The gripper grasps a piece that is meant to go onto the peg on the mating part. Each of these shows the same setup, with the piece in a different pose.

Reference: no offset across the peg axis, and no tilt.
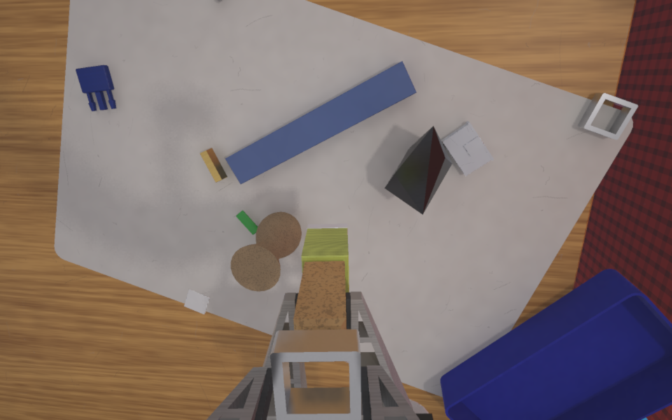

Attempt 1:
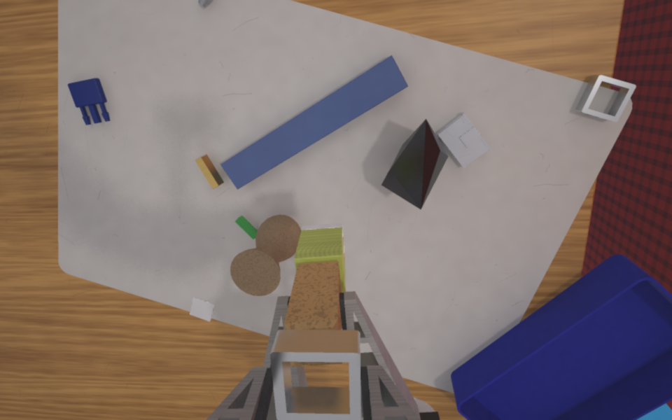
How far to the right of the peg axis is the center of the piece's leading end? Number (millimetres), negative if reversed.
3.0
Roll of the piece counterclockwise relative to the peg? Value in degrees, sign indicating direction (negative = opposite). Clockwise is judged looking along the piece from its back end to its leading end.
-3.4
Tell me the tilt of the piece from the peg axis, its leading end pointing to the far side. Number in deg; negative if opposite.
-0.9

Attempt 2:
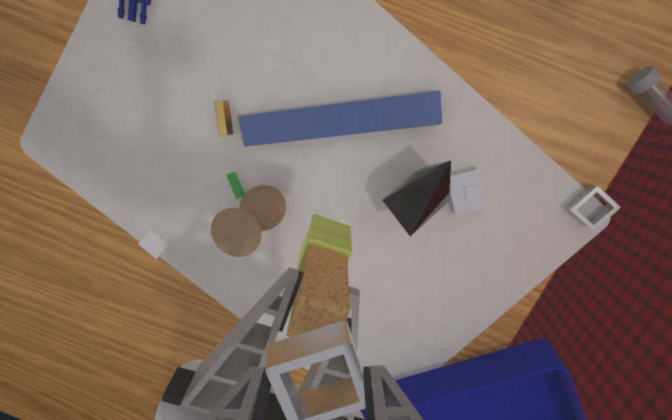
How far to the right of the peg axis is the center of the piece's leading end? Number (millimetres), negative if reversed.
1.6
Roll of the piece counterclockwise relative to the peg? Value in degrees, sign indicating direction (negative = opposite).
34.7
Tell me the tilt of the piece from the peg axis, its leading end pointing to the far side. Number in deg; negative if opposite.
-1.2

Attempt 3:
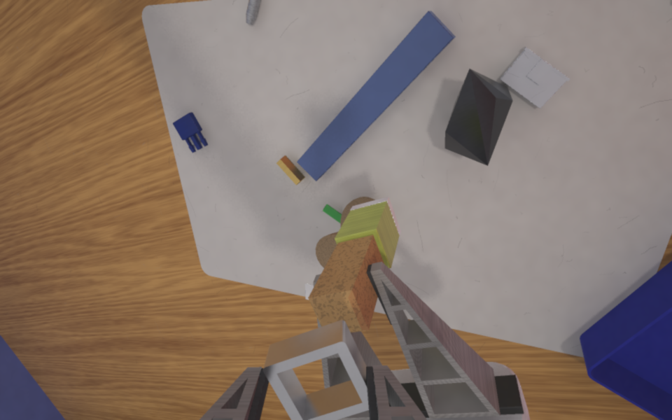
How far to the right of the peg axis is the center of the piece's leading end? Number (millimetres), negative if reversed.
1.2
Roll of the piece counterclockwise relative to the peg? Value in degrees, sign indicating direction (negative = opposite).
1.4
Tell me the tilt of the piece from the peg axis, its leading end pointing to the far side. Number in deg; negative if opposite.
9.5

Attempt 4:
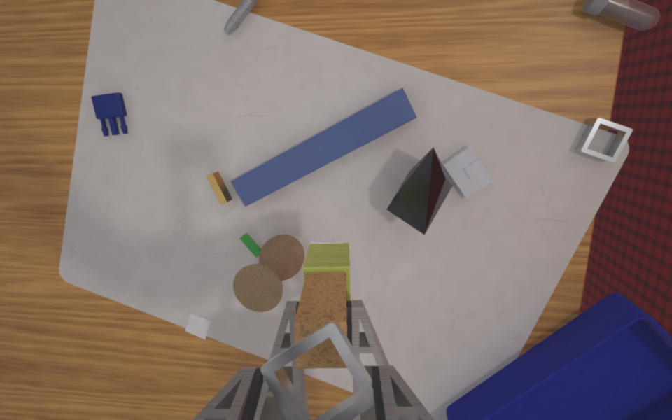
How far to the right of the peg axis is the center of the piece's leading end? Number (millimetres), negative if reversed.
1.6
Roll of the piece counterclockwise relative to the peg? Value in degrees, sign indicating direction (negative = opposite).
31.3
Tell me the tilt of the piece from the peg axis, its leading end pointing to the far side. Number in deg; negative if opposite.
23.7
